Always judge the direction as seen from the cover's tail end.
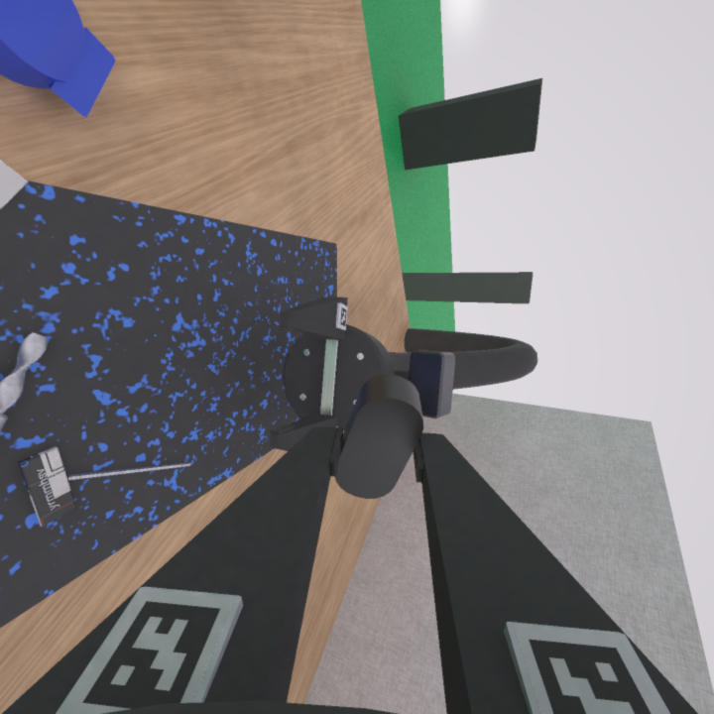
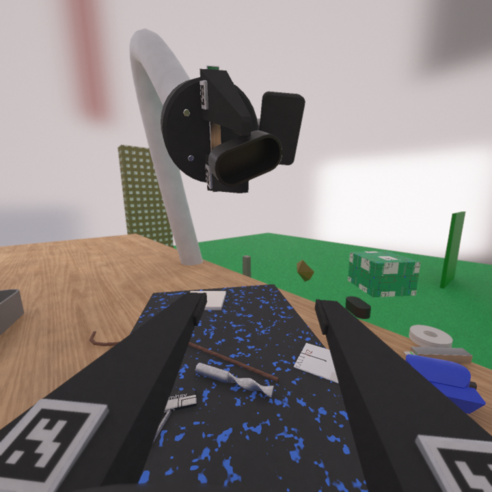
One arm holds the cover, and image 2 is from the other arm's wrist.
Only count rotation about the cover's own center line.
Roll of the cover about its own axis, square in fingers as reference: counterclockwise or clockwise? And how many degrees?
clockwise, 18°
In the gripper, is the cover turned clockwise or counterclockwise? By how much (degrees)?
clockwise, 18°
